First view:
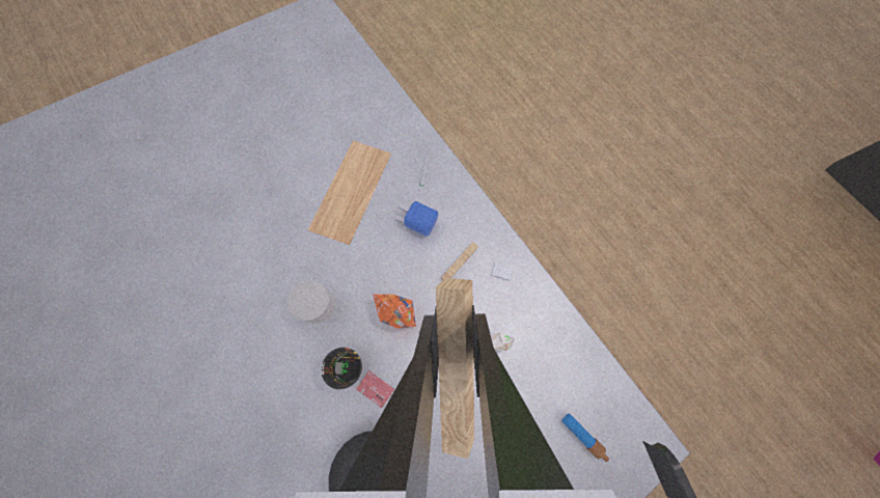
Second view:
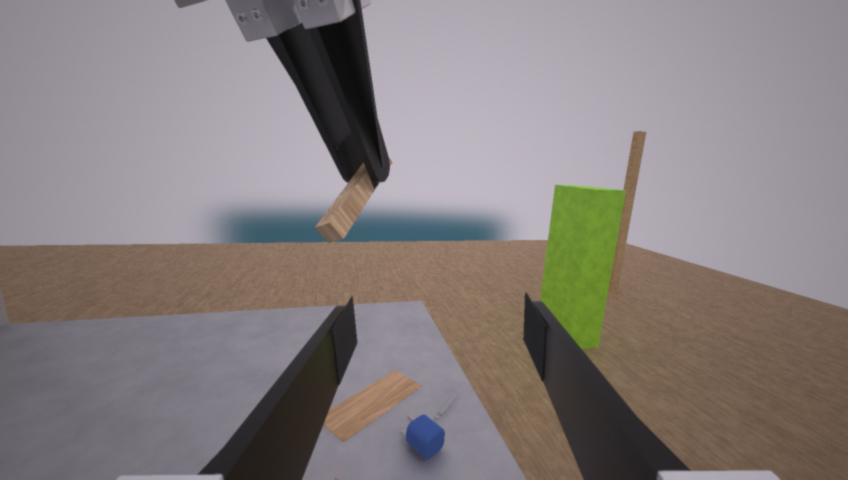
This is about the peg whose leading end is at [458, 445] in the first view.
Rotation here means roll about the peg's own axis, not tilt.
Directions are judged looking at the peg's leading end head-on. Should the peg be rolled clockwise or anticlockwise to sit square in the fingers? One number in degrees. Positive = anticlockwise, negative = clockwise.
-17.2
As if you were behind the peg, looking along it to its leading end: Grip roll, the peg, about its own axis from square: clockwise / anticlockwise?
Clockwise
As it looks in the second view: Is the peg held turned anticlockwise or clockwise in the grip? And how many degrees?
Anticlockwise, 17.2°
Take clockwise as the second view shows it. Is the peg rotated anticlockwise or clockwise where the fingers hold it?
Anticlockwise
